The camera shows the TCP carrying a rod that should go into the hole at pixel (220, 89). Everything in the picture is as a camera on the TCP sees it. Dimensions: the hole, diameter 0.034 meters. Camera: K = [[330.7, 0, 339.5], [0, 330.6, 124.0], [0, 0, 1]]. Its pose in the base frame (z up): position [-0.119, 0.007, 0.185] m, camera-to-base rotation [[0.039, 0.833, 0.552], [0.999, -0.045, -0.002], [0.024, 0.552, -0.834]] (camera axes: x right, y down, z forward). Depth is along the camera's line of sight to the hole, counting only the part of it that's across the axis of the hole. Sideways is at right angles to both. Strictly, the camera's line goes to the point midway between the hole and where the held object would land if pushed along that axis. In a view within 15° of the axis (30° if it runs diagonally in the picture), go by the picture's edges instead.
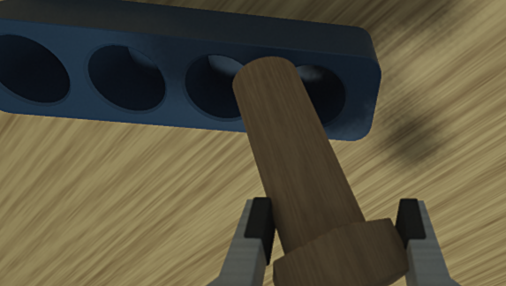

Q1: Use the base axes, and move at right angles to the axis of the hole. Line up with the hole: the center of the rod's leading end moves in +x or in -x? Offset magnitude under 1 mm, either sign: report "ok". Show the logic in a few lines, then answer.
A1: Move right ≈ -16.2 mm, along [0.55, 0.84, 0.00]
Move away from the camera ≈ 19.1 mm, along [0.84, -0.55, 0.00]
x: -16.2 × 0.55 + 19.1 × 0.84 = 7.1 mm
Final answer: +x
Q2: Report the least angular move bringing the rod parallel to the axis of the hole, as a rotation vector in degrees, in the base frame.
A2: [21, -23, 0]
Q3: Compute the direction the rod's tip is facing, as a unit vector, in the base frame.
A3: [-0.39, -0.35, -0.85]
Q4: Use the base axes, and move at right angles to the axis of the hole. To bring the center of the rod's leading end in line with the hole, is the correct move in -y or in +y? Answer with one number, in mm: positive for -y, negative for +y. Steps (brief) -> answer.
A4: Move right ≈ -16.2 mm, along [0.55, 0.84, 0.00]
Move away from the camera ≈ 19.1 mm, along [0.84, -0.55, 0.00]
y: -16.2 × 0.84 + 19.1 × -0.55 = -24.1 mm
Final answer: 24.1
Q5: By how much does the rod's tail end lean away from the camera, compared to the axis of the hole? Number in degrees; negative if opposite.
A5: 9
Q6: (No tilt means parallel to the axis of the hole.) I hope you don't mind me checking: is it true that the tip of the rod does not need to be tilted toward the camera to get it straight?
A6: Yes
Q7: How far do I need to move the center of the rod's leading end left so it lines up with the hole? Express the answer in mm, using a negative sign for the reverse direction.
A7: 16.2
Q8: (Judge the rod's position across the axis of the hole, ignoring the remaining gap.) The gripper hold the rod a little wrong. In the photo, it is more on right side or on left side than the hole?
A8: Right side
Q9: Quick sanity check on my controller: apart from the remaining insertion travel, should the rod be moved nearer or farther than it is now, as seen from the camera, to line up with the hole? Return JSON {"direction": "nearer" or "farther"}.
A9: {"direction": "farther"}
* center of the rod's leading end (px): (265, 81)
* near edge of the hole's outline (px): (233, 61)
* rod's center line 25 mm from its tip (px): (282, 124)
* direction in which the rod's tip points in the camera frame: [-0.38, -0.78, 0.50]
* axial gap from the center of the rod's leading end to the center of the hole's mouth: 7.7 mm
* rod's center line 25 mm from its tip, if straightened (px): (255, 110)
